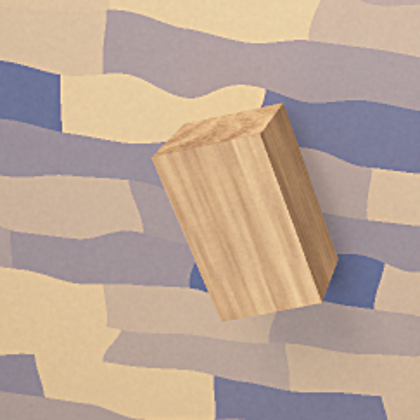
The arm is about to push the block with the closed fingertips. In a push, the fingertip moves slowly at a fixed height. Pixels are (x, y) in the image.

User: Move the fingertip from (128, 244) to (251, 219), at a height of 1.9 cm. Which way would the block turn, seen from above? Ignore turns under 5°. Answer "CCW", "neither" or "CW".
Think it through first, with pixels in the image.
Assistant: In the image, it goes mostly right.
The center of mass is at (252, 212). Projected to the push's height, it's at (247, 220).
The push's line passes through the center of mass.
Pushing right, through the center of mass, slides it with almost no turn.
Answer: neither
